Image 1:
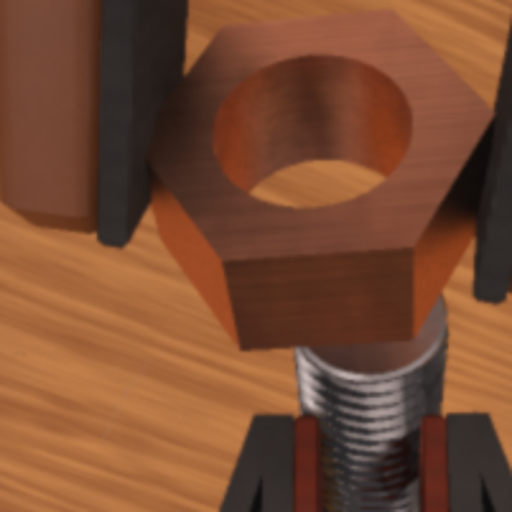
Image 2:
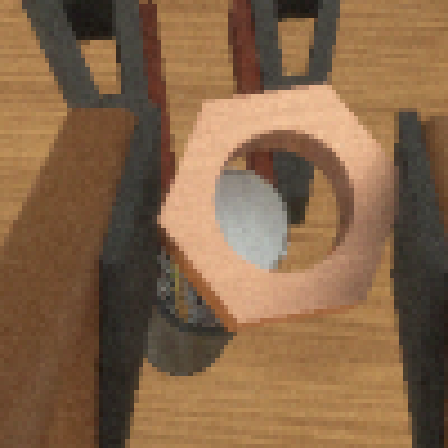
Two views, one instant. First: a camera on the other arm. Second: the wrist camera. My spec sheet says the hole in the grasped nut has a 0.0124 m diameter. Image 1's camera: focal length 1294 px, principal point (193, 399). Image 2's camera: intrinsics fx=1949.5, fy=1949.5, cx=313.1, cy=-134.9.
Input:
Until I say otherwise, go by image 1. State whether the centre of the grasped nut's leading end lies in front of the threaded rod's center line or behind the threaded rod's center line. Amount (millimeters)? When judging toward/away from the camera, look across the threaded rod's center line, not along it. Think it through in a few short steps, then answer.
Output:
Leading end at (321, 229), threaded rod at (369, 312)
Gap along the axis ≈ 9.6 mm
Pushed straight on, it lands at (326, 307)
Its miss has a component of 6.9 px away from the viewer
Scale that way ≈ 11.25 px/mm
Offset = 6.9 / 11.25 = 0.6 mm
So: 0.6 mm behind

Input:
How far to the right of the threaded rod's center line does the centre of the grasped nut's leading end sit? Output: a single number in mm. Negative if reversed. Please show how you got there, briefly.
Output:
Leading end at (321, 229), threaded rod at (369, 312)
Gap along the axis ≈ 9.6 mm
Pushed straight on, it lands at (326, 307)
Its miss has a component of 42.7 px to the left
Scale that way ≈ 13.54 px/mm
Offset = 42.7 / 13.54 = 3.2 mm
So: -3.2
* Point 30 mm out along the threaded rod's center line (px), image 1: (365, 8)
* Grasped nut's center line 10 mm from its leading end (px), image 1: (311, 130)
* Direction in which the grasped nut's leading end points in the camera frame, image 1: [0.14, 0.50, 0.85]
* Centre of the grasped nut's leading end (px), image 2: (271, 215)
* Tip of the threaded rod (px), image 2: (230, 228)
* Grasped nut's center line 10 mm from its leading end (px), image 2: (284, 200)
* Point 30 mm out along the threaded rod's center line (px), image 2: (254, 178)
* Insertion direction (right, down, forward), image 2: [-0.11, 0.31, 0.94]
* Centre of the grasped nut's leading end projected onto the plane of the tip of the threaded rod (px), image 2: (263, 230)
